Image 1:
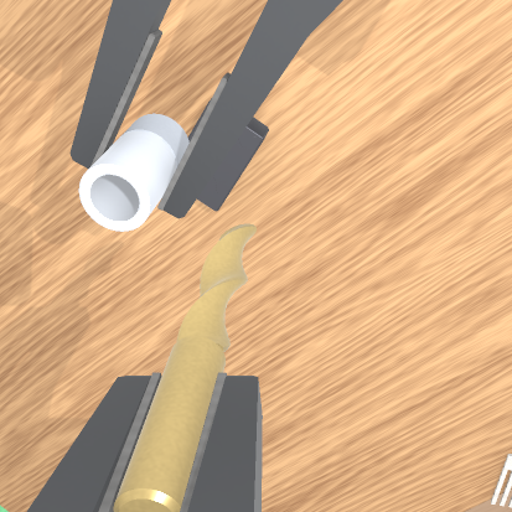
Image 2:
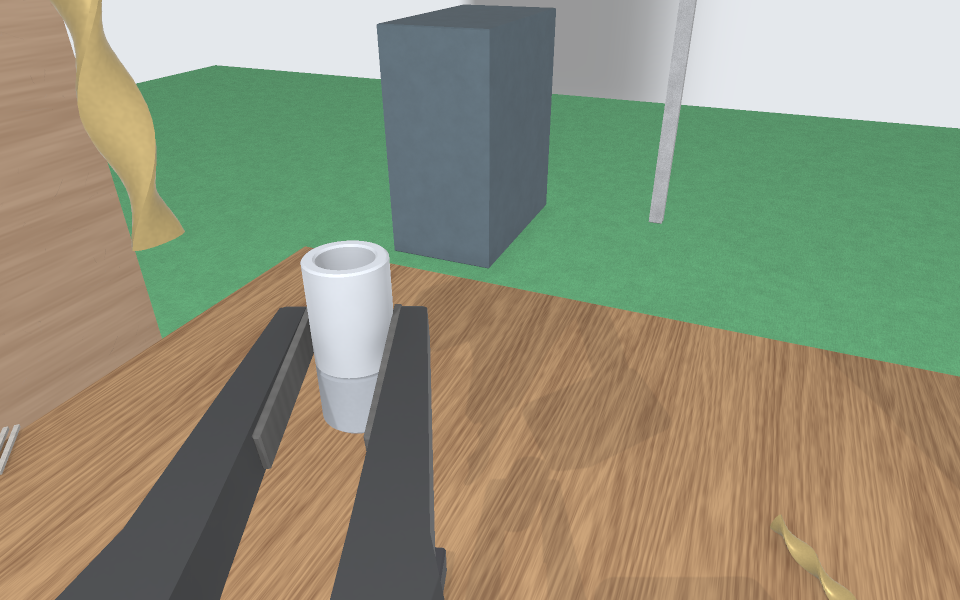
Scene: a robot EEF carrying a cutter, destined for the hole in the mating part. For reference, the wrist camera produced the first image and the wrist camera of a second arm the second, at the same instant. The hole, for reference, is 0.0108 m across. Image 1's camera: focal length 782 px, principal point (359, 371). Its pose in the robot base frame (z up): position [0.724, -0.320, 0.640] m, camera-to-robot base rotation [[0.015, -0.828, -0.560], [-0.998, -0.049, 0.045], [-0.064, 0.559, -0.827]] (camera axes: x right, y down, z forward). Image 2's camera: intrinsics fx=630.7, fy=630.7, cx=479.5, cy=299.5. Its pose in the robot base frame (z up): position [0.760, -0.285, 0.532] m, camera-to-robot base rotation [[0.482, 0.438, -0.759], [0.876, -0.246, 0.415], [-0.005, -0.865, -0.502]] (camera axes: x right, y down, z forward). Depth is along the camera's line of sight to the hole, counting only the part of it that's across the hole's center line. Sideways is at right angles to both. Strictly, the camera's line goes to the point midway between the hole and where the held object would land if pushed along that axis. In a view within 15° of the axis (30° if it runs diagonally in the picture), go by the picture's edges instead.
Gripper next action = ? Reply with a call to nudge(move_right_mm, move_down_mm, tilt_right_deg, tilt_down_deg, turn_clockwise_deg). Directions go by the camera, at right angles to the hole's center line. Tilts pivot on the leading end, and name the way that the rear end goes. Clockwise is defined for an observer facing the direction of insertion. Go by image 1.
nudge(-28.6, -3.5, -4, 0, 0)
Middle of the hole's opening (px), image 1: (114, 199)
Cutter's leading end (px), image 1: (237, 235)
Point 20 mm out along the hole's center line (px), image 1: (79, 240)
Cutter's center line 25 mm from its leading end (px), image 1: (218, 296)
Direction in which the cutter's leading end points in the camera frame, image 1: [0.02, -0.59, 0.81]
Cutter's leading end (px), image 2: (159, 240)
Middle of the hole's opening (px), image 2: (345, 256)
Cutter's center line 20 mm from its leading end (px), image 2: (114, 112)
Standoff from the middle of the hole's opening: 7.8 mm
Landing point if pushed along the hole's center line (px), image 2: (170, 284)
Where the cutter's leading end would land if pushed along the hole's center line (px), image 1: (245, 219)
